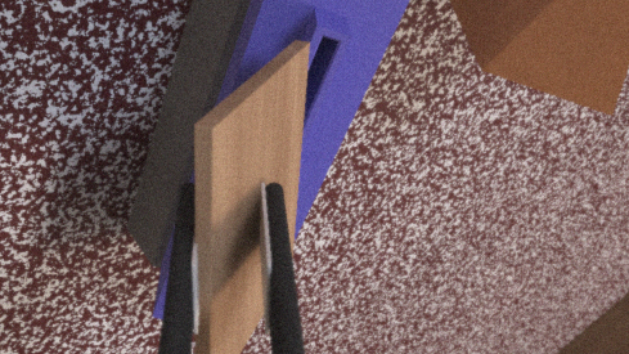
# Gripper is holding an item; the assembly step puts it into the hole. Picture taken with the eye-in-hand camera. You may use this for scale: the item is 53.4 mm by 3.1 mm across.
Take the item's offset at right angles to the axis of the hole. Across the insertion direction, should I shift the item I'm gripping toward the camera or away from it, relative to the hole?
I should shift it toward the camera.
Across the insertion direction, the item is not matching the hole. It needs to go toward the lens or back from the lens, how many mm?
Toward the lens, 1 mm.
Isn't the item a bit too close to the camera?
No
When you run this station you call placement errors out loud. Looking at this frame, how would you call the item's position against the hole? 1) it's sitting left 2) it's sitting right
2
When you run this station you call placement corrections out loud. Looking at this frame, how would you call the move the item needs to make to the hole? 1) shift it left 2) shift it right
1
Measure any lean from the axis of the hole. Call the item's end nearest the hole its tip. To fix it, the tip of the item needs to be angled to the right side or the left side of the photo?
It needs to be angled to the left side.
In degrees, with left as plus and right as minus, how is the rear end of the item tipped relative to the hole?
+18.6°
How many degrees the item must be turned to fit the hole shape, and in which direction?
17.8° clockwise
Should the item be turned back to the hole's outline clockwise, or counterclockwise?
clockwise
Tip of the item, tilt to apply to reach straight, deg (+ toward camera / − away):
9.4°
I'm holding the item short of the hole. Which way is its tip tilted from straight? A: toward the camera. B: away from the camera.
B
